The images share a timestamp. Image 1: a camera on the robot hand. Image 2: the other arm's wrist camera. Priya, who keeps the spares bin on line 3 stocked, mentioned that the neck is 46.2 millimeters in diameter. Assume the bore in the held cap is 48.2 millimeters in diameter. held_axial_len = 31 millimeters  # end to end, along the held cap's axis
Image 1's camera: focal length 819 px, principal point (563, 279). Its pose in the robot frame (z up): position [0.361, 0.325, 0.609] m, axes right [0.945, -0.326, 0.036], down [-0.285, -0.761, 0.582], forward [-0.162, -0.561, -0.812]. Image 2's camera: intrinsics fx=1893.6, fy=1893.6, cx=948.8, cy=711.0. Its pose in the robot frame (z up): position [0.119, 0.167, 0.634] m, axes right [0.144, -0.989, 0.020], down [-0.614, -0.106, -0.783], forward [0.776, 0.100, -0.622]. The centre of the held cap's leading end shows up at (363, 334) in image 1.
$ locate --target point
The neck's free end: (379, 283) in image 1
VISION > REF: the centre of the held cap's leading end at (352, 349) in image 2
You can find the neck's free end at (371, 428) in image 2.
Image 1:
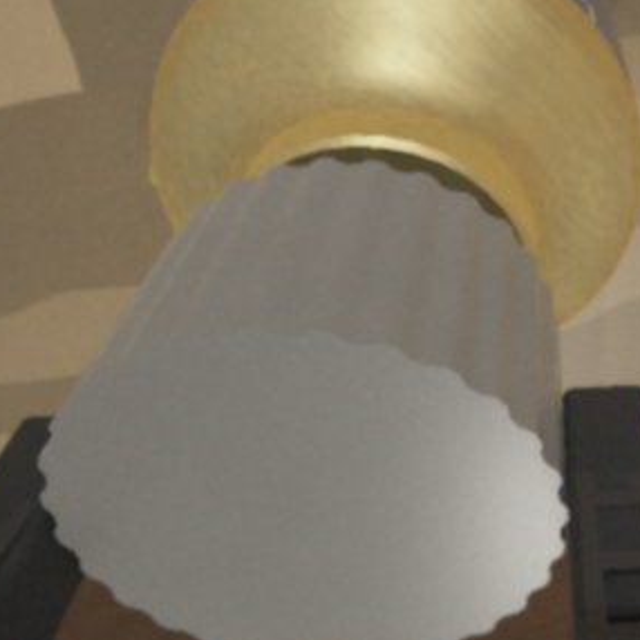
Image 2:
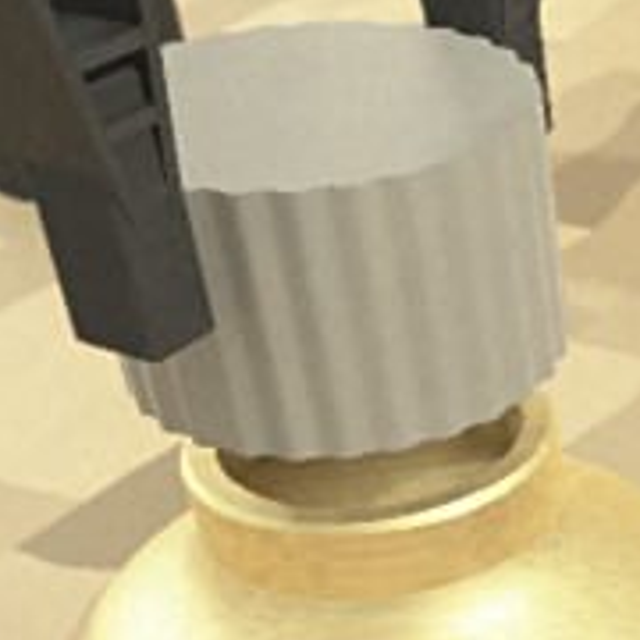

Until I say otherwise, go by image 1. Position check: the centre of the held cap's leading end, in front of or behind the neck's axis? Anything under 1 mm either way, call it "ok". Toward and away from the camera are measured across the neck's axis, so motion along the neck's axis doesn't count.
ok

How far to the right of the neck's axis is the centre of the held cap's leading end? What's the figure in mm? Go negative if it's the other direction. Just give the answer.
-0.5
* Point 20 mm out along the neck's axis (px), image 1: (356, 377)
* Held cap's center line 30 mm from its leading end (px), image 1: (316, 516)
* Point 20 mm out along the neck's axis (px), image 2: (343, 282)
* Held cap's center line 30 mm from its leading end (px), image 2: (305, 108)
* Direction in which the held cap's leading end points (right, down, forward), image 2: [-0.02, 0.78, 0.62]
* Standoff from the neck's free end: 11.4 mm
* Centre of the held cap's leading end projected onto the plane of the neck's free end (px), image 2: (368, 430)
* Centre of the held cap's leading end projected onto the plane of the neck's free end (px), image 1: (375, 284)
